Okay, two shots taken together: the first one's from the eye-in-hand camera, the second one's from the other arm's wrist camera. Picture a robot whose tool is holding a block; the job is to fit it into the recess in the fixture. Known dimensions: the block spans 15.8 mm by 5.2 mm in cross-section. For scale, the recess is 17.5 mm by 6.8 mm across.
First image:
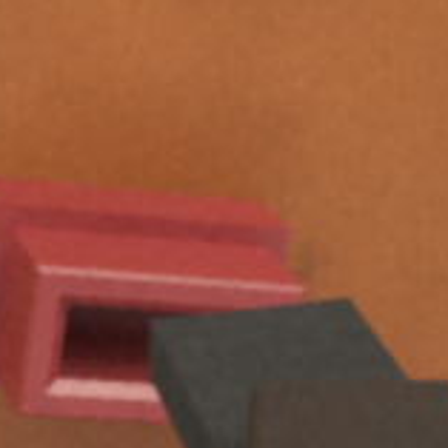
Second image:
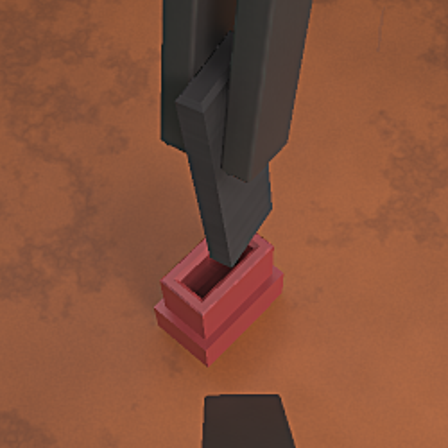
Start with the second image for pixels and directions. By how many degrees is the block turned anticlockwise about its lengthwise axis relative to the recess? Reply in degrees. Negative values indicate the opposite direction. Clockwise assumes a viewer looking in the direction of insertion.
11

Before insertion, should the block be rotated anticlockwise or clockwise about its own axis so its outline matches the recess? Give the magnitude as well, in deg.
Clockwise, 11°

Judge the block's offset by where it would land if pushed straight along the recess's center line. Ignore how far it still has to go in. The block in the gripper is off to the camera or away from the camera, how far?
To the camera, 6.3 mm.

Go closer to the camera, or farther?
Farther.

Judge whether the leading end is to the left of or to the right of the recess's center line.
Right

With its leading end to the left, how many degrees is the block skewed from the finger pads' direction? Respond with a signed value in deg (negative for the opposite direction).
-4

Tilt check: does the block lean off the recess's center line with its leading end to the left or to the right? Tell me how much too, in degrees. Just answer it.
Right, 5°

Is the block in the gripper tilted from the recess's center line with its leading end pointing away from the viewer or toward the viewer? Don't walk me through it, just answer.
Toward

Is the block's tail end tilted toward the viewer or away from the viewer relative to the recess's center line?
Away
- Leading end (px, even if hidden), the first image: [247, 334]
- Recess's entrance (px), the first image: [163, 351]
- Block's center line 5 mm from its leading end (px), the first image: [264, 361]
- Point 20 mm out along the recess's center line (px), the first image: [221, 432]
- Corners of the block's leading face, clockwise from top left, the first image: [157, 324], [334, 303], [334, 343], [158, 365]
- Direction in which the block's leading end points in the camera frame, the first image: [-0.28, -0.36, 0.89]
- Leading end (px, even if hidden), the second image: [241, 235]
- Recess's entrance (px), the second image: [217, 262]
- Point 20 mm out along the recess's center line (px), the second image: [213, 212]
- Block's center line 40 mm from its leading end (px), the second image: [218, 80]
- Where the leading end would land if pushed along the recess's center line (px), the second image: [242, 286]
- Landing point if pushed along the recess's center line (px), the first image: [184, 259]
